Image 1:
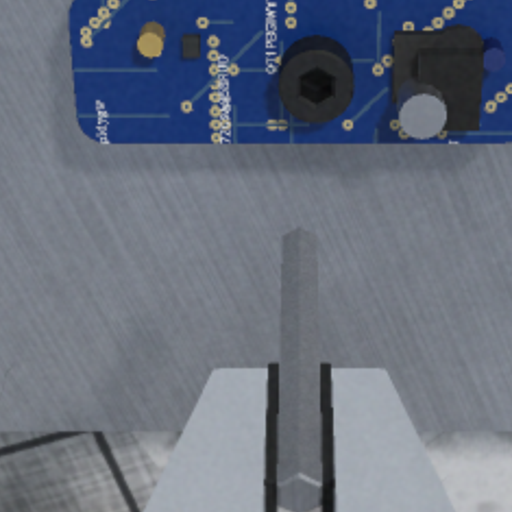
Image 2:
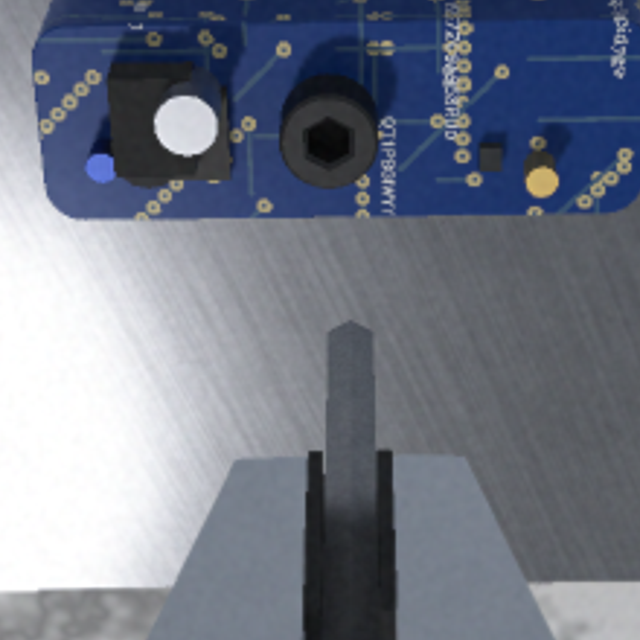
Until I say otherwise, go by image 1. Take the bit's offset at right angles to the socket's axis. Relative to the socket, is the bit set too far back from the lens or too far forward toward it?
Too far back from the lens, 1 mm.

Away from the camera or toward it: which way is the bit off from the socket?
away

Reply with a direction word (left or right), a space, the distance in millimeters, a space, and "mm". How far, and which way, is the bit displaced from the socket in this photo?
left 2 mm

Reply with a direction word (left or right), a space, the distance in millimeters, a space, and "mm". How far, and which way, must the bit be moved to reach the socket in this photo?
right 2 mm
